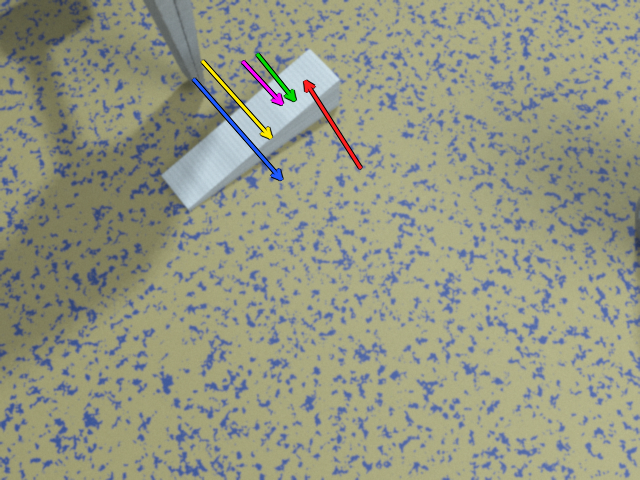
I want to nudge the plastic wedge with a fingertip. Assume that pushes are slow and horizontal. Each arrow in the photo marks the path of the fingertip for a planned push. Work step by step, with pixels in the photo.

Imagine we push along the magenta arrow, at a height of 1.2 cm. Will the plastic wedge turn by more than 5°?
Center of mass: (270, 119)
Path: (243, 62) to (281, 103)
Looking along the push, its line passes 0.9 cm left of the center of mass.
Pushing on the left turns it clockwise.
Answer: Yes
